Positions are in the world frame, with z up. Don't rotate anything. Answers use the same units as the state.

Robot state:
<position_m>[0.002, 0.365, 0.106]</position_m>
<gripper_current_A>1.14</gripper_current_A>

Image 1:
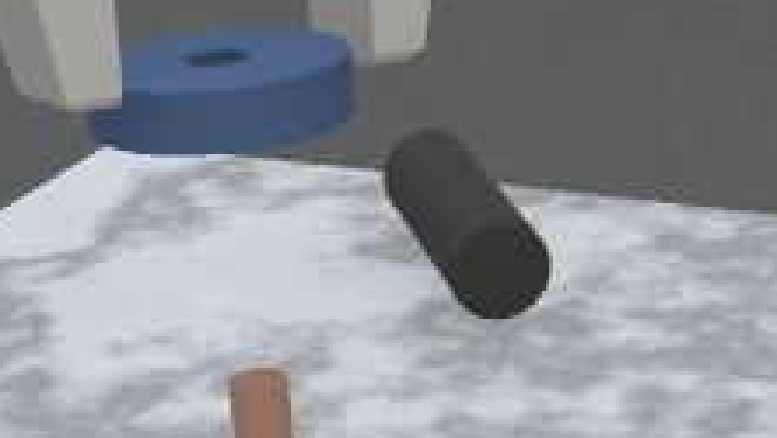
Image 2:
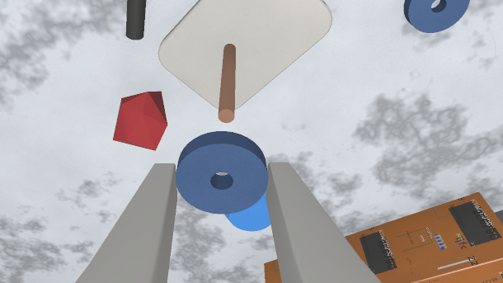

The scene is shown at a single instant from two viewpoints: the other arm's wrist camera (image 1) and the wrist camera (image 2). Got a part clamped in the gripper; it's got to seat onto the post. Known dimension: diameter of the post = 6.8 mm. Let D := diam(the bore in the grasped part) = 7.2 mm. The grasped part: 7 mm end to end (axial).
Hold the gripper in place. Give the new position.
[0.002, 0.365, 0.106]
